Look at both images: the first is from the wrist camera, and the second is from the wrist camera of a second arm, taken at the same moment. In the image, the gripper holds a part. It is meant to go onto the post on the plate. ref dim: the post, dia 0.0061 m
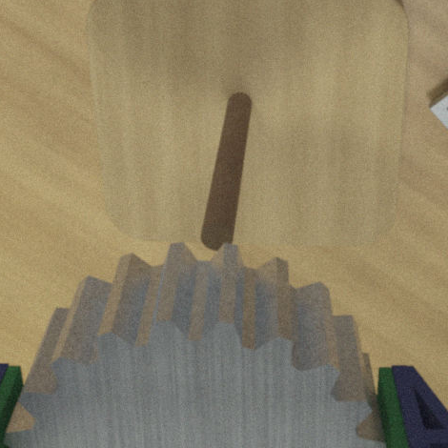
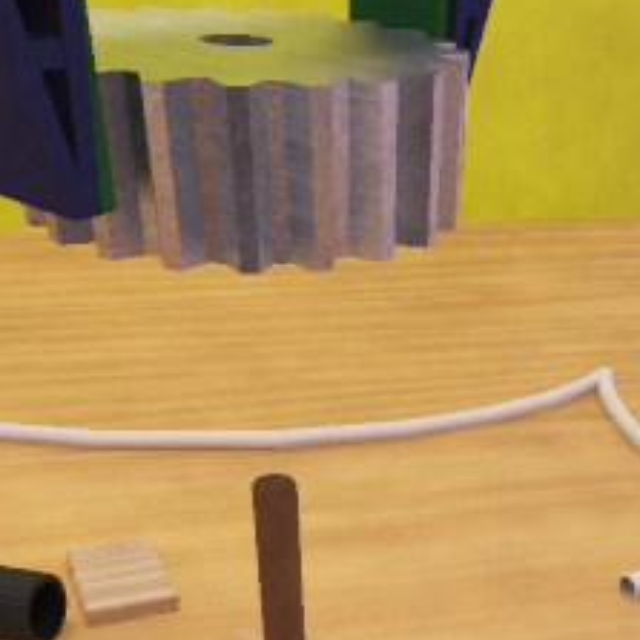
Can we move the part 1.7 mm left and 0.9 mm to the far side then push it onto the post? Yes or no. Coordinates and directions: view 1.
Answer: No. Swing the part's rear end 2° left and 4° to the far side, pivoting on its leading end. Then make that move, and push it straight on.

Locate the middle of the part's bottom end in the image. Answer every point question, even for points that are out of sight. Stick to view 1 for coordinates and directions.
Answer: (204, 383)

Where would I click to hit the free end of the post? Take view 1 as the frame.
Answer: (216, 239)

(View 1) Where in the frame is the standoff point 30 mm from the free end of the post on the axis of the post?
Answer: (195, 359)

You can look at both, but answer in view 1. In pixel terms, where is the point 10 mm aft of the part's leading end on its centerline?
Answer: (198, 439)

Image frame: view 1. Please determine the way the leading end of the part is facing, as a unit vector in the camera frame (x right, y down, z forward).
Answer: [0.01, -0.37, 0.93]

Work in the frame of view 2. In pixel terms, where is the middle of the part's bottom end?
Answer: (248, 202)

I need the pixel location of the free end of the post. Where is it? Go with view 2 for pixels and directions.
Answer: (274, 481)

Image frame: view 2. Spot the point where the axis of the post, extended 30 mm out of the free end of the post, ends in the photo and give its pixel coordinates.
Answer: (259, 246)

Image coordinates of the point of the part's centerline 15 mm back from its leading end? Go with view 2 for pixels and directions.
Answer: (237, 48)

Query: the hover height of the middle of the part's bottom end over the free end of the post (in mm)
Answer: 35.2 mm

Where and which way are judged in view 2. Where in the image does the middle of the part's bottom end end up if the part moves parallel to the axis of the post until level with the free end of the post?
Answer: (267, 487)

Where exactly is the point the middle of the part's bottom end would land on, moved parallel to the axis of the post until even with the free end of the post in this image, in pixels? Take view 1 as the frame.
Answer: (226, 236)

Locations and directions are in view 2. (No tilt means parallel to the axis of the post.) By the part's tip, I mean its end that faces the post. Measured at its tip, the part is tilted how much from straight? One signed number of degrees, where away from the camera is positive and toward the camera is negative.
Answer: +4°

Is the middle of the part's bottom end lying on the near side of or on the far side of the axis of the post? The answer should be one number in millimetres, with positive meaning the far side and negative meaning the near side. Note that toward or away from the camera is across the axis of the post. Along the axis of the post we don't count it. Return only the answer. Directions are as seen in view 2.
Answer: -1.7

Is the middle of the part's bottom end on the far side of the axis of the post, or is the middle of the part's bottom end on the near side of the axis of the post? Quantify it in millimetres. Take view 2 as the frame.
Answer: Near side, 1.7 mm
